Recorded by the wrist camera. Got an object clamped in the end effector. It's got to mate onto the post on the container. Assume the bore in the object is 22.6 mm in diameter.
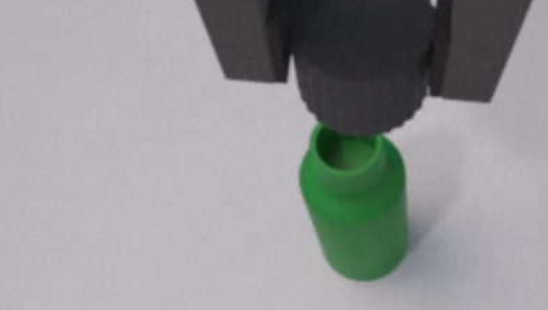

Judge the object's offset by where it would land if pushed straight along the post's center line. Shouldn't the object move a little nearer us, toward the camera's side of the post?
No
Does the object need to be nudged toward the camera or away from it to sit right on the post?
Away from it
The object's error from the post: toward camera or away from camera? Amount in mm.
Toward camera, 17.5 mm.
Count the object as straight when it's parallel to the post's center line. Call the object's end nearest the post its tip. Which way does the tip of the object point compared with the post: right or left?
Left
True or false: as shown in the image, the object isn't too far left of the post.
True
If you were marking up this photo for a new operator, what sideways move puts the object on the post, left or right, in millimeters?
Left, 6.6 mm
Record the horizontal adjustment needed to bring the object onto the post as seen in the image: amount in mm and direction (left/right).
6.6 mm left
